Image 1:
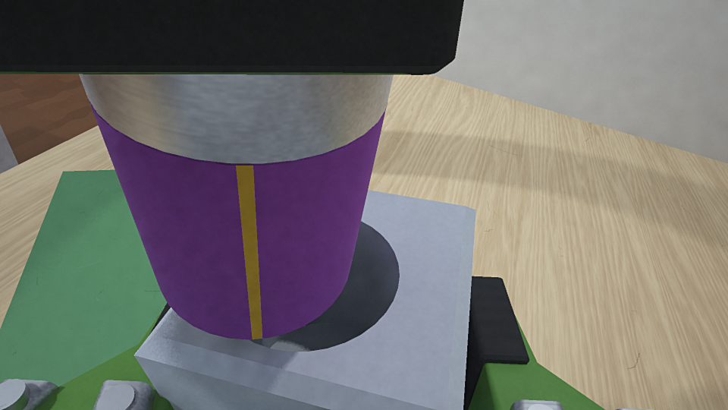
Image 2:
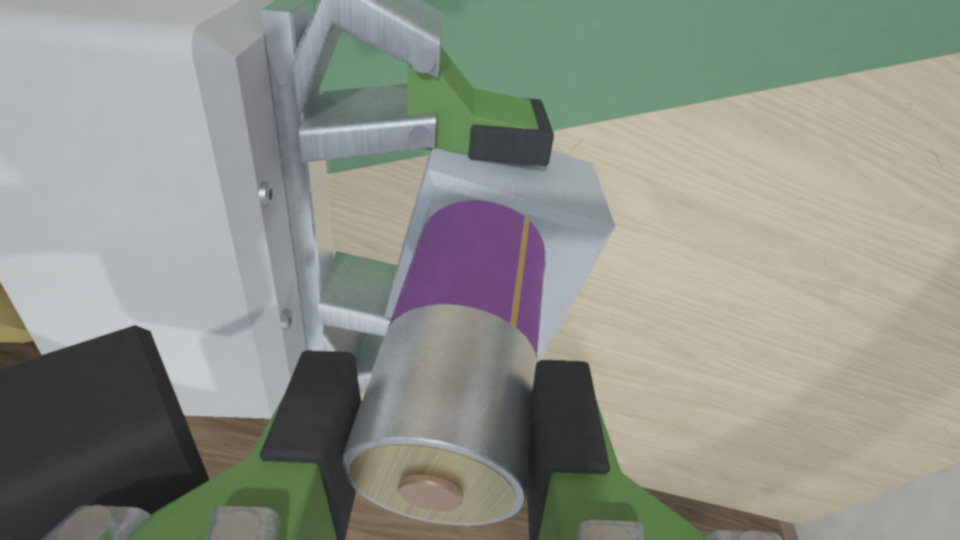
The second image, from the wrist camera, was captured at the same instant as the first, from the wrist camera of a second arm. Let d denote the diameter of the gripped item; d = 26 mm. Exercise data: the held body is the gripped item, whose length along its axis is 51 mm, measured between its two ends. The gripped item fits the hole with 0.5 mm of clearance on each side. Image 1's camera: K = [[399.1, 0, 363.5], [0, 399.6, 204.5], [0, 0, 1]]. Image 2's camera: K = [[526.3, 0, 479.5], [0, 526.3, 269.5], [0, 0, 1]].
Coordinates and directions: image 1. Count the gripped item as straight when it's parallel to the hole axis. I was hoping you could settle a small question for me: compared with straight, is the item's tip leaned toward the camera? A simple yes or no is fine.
No
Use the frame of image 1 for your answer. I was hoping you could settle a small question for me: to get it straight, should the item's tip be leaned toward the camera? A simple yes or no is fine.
Yes
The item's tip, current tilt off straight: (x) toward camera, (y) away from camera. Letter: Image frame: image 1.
y
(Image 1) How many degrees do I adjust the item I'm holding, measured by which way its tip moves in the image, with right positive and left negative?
6°
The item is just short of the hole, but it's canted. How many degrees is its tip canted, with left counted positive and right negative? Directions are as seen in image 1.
+6°
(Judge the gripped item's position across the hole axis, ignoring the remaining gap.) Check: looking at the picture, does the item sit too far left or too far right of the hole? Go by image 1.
Too far left
